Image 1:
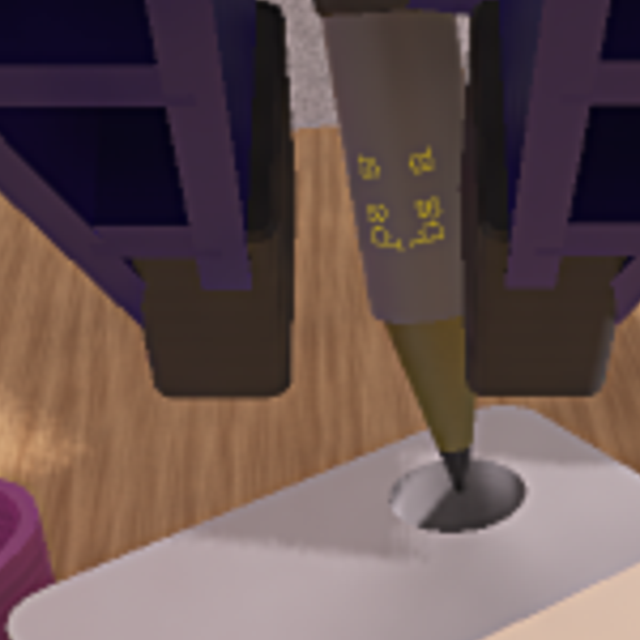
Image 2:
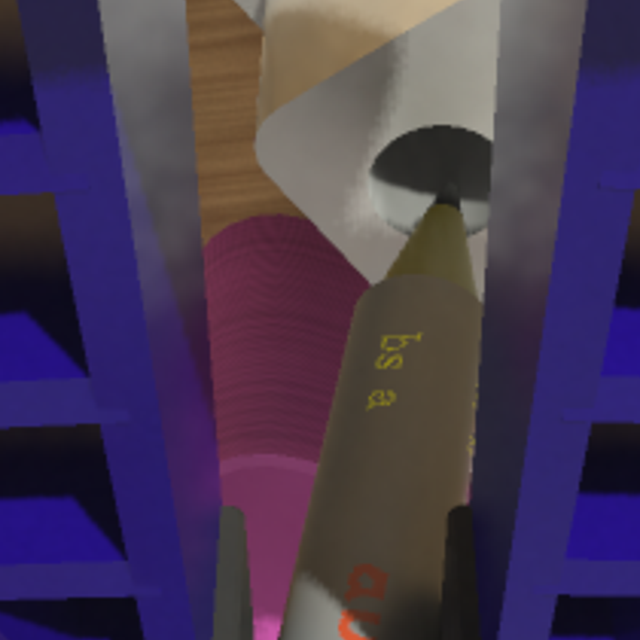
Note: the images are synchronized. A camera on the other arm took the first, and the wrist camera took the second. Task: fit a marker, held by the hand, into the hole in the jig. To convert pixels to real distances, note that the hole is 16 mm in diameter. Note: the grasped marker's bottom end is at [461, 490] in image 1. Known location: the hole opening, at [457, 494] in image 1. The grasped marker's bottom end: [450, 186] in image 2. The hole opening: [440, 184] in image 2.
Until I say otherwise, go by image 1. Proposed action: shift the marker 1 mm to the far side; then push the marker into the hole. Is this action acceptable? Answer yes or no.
No. Tilt the marker's rear end 4° right and 10° to the near side, pivoting on its leading end. Then make that move, and push it straight in.
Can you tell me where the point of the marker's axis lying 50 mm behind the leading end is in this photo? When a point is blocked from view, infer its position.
[394, 55]
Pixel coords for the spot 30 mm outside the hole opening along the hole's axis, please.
[440, 259]
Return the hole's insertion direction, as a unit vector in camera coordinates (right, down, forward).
[0.09, 0.85, 0.53]
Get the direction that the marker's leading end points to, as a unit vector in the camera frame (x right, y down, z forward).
[0.16, 0.92, 0.37]
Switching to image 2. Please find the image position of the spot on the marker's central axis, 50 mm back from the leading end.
[382, 533]
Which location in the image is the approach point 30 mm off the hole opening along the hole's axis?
[455, 357]
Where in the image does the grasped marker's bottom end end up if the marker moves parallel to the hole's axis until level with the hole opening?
[449, 181]
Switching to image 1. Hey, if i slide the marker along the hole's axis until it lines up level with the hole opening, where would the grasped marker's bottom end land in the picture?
[462, 498]
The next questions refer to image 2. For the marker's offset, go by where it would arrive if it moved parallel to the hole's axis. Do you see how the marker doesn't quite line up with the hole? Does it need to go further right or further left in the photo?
It needs to go further left.
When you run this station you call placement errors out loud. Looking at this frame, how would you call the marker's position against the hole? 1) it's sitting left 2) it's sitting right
2
